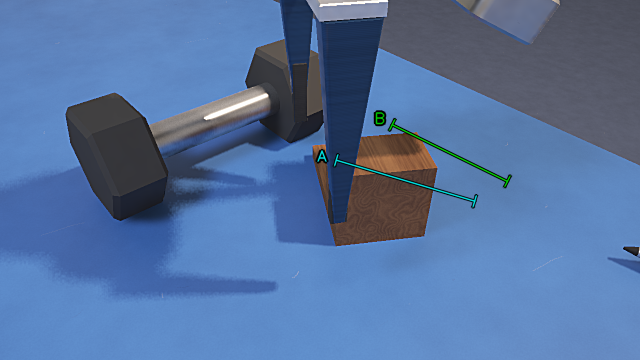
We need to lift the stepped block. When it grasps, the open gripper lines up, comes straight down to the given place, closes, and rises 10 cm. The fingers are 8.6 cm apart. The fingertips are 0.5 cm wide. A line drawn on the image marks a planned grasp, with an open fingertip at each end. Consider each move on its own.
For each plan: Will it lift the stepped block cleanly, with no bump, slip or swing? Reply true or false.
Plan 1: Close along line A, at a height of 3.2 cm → false
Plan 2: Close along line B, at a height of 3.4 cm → false
